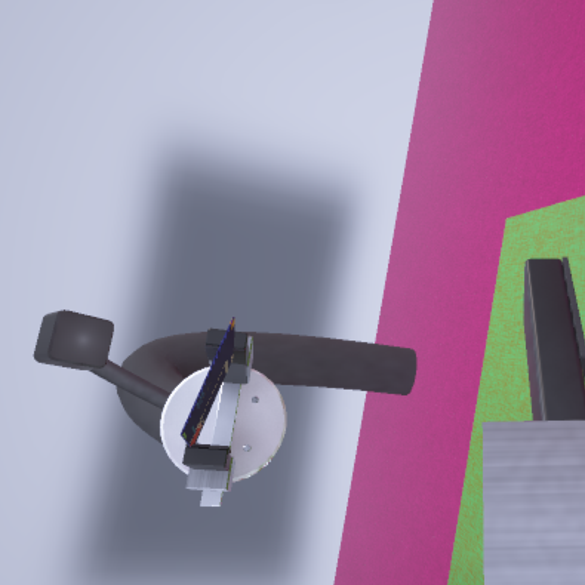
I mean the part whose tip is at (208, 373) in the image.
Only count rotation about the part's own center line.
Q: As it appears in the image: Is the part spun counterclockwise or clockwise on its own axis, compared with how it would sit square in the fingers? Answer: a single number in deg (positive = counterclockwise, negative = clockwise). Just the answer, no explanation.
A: -13
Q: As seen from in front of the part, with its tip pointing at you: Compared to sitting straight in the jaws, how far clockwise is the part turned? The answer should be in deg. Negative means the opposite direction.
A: +13
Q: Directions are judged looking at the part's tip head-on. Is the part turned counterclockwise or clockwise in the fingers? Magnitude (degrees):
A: Clockwise, 13°
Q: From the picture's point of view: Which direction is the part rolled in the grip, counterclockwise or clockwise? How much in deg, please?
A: Clockwise, 13°
